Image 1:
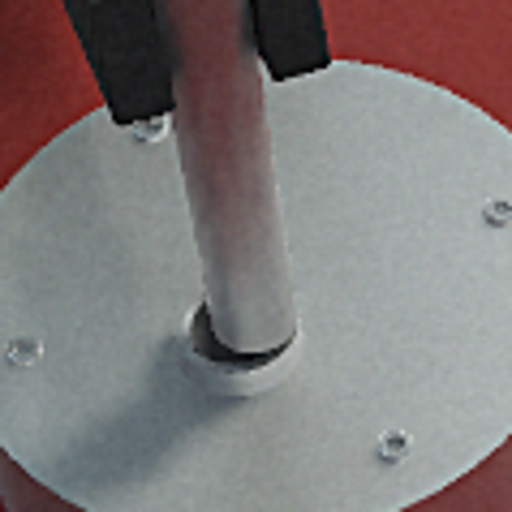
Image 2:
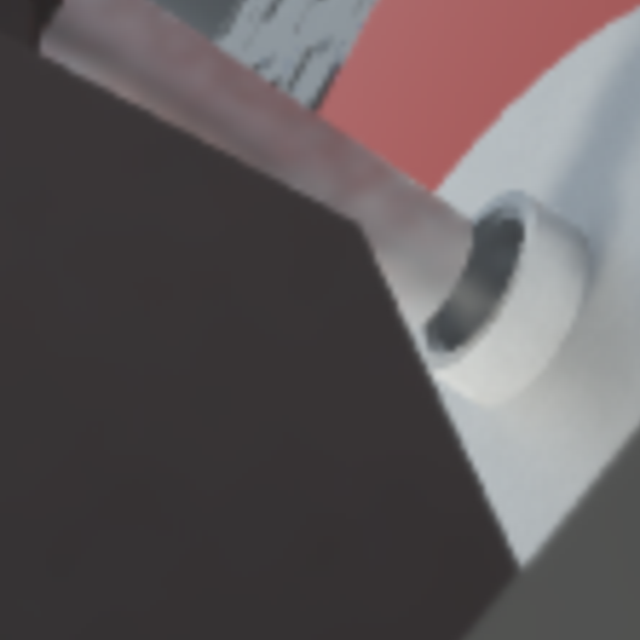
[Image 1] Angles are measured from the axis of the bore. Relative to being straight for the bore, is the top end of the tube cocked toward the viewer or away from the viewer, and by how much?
Toward the viewer, 2°
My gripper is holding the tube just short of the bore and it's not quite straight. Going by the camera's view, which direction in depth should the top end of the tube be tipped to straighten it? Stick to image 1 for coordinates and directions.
Away from the camera
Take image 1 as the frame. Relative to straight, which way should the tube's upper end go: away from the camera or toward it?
Its upper end should go away from the camera.
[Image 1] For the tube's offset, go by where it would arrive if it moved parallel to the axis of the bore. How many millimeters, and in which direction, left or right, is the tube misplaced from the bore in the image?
2.3 mm, right
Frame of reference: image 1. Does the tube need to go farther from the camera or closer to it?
Farther from the camera, by 1.3 mm.
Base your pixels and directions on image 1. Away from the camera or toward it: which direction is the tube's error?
Toward the camera.
